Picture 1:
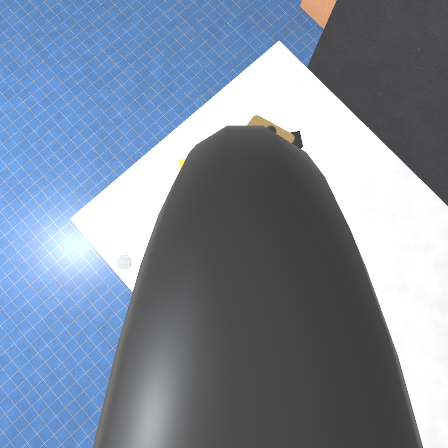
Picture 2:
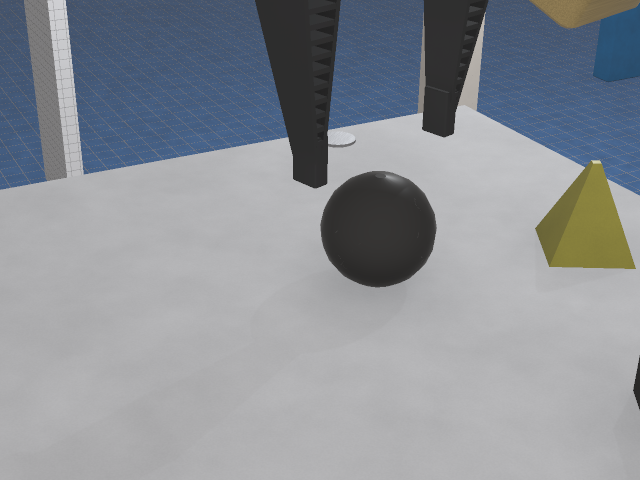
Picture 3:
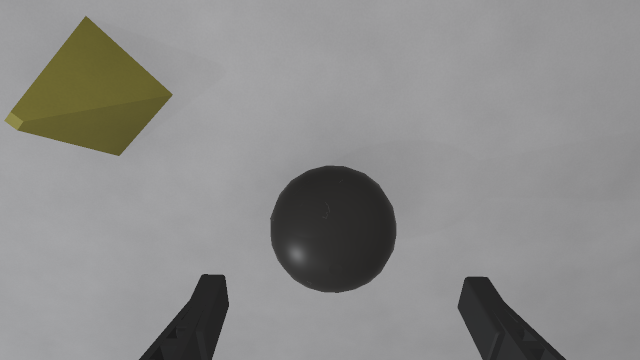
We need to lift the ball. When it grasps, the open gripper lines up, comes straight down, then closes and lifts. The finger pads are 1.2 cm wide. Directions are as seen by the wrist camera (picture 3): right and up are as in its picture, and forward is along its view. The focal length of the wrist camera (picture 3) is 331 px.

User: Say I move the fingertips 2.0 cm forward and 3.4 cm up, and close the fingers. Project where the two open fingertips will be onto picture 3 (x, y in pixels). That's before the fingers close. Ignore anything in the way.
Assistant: [242, 192] and [441, 194]

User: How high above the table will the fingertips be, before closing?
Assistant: 3.7 cm

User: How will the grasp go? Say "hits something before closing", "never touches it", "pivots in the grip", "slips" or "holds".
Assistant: slips
